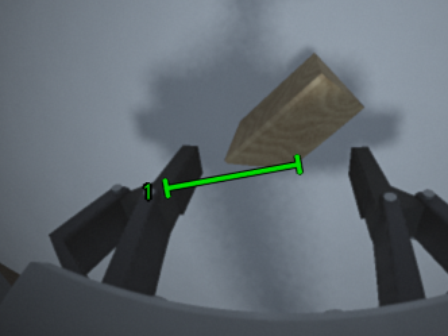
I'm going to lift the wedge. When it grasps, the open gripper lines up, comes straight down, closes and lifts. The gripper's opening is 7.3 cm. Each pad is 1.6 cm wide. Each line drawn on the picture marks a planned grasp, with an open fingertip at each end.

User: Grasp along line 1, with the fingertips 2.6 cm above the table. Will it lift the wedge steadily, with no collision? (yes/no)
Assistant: no
